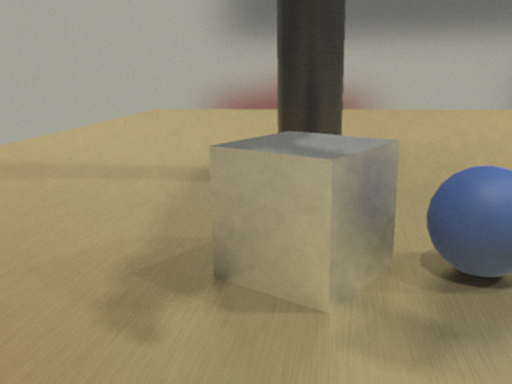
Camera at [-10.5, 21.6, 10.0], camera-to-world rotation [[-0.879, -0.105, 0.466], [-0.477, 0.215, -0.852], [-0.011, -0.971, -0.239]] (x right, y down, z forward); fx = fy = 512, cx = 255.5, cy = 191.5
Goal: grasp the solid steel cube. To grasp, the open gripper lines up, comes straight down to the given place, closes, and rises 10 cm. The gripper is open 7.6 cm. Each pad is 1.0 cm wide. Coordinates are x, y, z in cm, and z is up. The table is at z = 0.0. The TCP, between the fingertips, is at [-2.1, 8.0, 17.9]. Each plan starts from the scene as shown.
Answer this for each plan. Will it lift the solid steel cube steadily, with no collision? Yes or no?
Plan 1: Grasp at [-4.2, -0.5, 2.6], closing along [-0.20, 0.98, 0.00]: No
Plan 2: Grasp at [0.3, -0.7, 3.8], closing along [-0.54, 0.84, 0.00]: No
